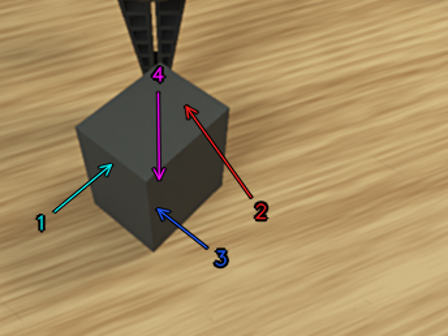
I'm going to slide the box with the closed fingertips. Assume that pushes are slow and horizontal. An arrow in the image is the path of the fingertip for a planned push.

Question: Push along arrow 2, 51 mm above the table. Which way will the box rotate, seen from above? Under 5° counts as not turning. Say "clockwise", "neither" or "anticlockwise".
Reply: anticlockwise
